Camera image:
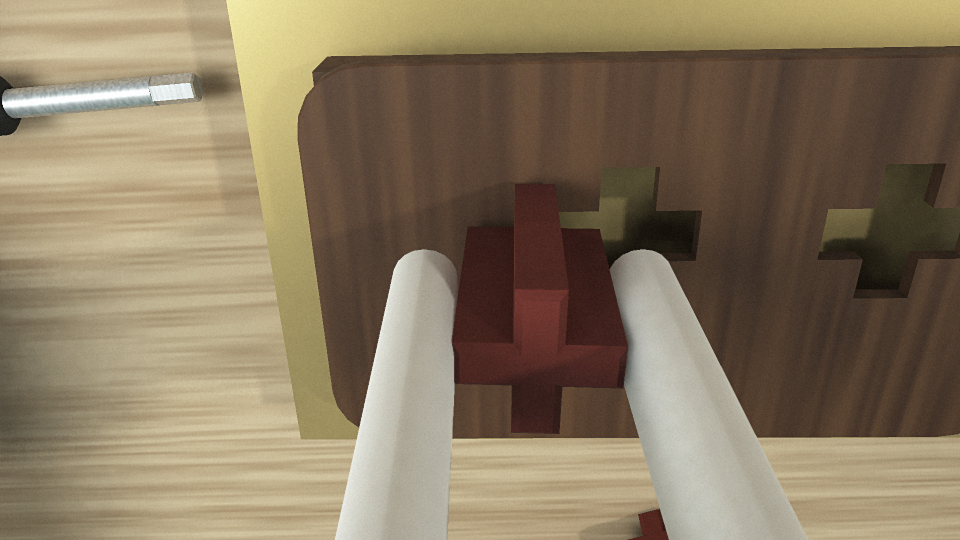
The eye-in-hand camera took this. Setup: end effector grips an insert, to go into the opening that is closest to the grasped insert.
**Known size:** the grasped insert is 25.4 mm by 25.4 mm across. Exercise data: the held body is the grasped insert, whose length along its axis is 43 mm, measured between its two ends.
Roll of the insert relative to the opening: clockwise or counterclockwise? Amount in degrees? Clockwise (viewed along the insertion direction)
Clockwise, 1°
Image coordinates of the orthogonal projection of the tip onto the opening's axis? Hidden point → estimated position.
(626, 240)
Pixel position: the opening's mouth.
(625, 236)
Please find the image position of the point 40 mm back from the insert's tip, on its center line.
(537, 357)
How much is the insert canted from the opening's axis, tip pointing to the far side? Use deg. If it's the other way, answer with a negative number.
0
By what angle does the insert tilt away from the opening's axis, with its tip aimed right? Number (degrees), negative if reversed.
1
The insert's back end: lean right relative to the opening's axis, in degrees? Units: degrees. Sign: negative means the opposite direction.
-1
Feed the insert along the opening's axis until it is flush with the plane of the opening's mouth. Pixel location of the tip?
(532, 238)
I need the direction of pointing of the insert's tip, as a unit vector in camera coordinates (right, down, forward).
[0.05, -0.47, 0.88]
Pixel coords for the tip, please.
(532, 242)
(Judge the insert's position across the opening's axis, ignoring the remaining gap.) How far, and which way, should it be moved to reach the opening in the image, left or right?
18 mm right
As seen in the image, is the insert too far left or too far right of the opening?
Too far left
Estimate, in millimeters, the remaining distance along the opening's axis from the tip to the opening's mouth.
2 mm
